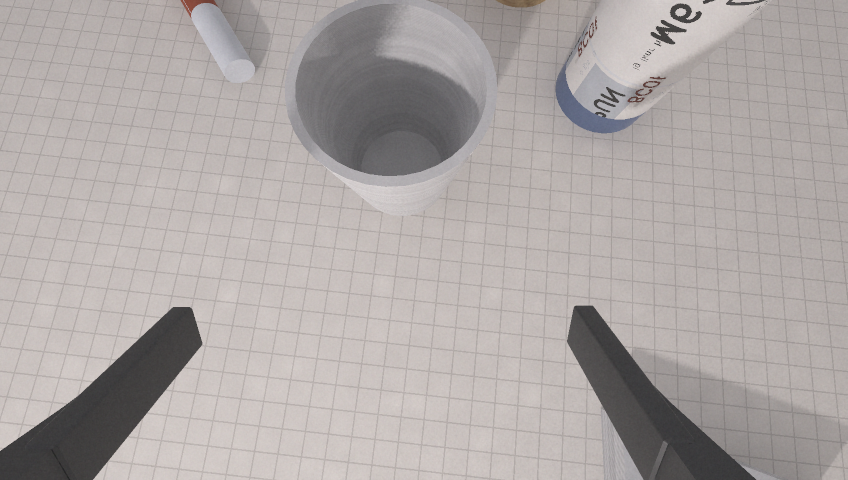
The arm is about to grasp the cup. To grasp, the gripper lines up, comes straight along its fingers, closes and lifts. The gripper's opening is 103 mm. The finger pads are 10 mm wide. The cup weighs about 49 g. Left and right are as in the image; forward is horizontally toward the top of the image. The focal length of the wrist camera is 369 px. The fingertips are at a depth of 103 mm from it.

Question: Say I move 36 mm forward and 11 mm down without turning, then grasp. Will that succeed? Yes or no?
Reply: No
